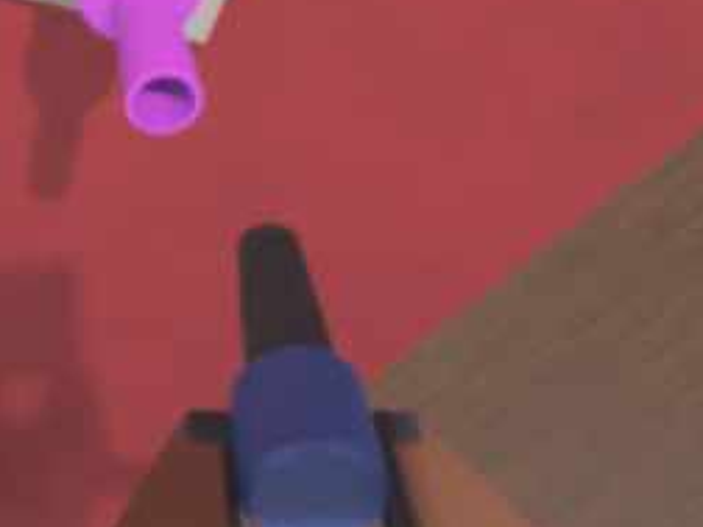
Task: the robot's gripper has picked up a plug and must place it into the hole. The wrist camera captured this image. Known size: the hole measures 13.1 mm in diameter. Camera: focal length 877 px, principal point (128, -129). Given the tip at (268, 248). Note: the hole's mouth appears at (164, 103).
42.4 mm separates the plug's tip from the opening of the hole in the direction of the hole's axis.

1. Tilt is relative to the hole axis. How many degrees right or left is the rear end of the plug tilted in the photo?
5° left.
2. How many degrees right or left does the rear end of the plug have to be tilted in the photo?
5° right.
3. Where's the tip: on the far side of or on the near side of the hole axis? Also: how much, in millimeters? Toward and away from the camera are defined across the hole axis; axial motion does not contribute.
0.7 mm to the near side
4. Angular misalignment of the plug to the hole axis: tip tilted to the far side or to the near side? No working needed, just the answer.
far side
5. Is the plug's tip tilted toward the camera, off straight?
No.
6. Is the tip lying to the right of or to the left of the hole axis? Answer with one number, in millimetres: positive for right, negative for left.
+11.3
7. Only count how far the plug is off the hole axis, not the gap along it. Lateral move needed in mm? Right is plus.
-11.3 mm
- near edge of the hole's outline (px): (157, 77)
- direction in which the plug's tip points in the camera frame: [0.01, -0.33, 0.94]
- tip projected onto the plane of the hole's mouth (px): (217, 86)
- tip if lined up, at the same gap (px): (200, 269)
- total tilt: 7 deg
